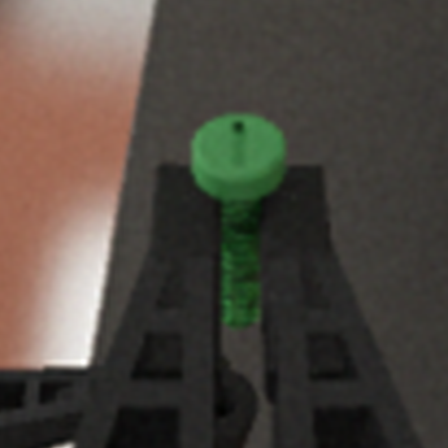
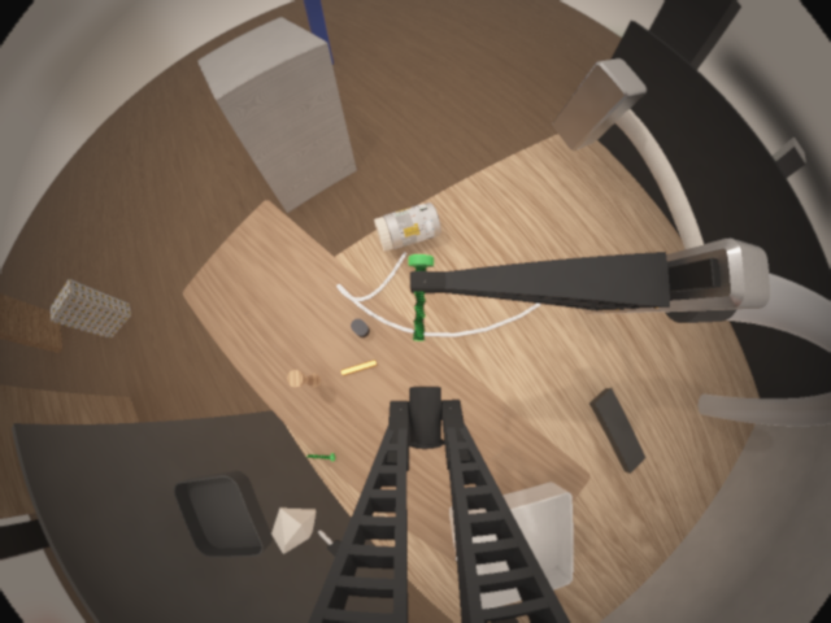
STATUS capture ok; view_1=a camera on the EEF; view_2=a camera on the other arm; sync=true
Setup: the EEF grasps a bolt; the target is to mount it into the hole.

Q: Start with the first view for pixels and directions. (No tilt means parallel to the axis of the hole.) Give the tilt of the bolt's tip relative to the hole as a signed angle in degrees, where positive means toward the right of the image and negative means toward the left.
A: +9.3°
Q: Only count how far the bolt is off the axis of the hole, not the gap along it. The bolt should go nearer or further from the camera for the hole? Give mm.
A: Nearer, 2.6 mm.
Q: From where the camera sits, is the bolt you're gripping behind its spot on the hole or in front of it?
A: Behind
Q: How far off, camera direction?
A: 2.6 mm too far from the camera.
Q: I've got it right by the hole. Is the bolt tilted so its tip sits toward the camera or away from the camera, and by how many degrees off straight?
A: Tip away from the camera, 4.5°
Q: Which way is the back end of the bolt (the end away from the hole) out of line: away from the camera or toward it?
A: Toward it
